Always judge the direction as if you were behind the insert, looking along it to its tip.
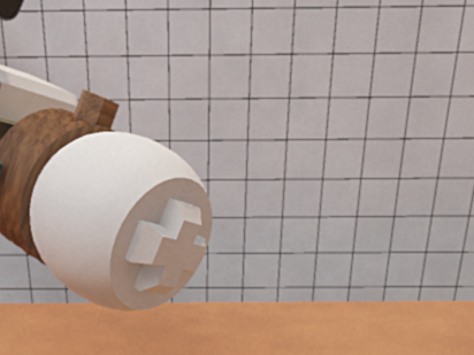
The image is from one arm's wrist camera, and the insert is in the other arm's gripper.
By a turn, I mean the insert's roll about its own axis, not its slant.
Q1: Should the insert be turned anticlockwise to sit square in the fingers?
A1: no

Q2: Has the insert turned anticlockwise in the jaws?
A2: yes

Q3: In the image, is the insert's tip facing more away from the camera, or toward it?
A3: toward
